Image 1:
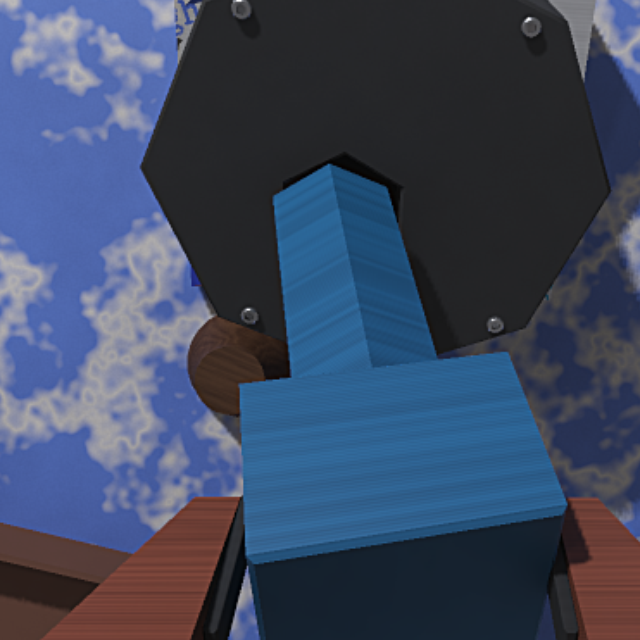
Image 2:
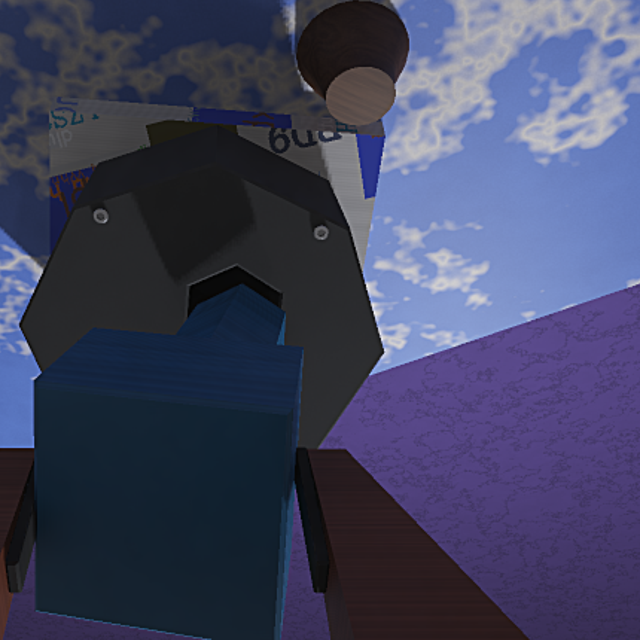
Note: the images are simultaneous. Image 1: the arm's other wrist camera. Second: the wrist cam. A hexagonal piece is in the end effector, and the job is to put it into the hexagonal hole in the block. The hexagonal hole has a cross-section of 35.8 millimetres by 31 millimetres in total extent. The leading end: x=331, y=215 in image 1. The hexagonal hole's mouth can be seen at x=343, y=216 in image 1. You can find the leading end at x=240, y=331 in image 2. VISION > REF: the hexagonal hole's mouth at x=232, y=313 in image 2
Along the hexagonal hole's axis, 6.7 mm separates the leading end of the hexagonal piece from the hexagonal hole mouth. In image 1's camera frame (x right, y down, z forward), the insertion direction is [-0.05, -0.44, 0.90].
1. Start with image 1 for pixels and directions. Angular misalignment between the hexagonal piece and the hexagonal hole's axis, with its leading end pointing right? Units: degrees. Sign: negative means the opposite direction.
-11

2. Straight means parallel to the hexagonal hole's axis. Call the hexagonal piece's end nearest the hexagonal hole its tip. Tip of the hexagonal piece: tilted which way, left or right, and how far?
11° to the left
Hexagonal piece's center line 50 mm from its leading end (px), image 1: x=356, y=343
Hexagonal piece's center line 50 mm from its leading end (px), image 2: x=215, y=386
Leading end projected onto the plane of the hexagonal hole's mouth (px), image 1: x=332, y=205

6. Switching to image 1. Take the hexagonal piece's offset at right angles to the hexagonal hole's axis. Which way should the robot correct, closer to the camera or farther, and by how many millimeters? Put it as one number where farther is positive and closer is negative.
+2.7 mm

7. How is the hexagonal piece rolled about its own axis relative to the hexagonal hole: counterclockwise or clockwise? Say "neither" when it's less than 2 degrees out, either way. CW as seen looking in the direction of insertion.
Counterclockwise

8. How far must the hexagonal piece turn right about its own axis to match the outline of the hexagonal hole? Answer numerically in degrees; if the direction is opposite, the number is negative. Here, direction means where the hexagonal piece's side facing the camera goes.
3
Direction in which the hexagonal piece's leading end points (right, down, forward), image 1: [-0.20, -0.60, 0.77]
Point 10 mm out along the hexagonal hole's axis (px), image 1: x=341, y=231

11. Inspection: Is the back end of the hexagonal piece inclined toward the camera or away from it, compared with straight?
The back end is inclined 10° away from the camera.

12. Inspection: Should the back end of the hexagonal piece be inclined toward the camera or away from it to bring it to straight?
The back end should be inclined 10° toward the camera.

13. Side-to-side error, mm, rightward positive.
-3.3 mm

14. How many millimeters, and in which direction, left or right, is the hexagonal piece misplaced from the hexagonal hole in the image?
3.3 mm, left
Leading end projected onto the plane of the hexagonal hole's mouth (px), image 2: x=240, y=322

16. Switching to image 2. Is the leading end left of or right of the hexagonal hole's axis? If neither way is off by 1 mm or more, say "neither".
Right

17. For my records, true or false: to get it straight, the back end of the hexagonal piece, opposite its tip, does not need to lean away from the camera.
False

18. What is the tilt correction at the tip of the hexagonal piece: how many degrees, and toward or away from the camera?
12° toward the camera
